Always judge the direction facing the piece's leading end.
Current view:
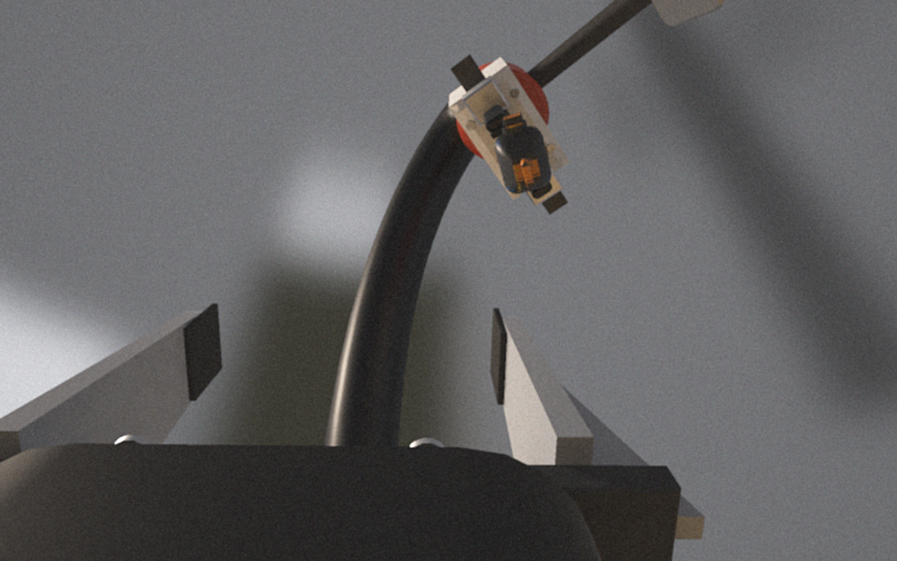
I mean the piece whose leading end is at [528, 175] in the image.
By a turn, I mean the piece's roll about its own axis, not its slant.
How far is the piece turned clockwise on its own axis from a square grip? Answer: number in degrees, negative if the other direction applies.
19
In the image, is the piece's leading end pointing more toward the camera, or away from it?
Toward
